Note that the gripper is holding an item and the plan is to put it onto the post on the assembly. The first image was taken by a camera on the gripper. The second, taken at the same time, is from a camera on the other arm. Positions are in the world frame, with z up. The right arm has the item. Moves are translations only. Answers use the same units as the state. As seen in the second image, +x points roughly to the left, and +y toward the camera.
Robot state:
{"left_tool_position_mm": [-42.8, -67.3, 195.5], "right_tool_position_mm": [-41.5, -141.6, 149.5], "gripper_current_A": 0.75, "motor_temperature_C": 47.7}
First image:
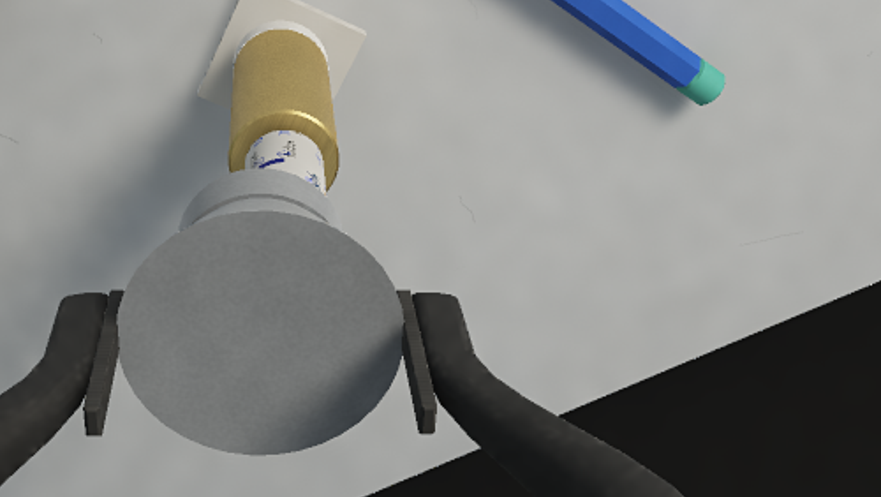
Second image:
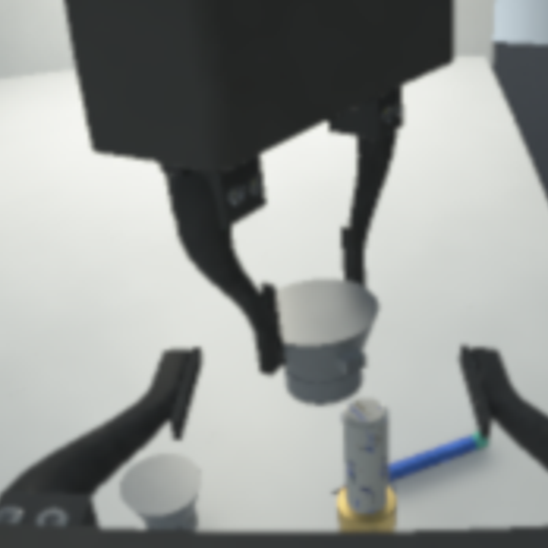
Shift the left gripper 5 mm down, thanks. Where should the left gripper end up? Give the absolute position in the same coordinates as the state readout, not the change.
[-42.8, -67.3, 190.5]

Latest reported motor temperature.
47.7 C
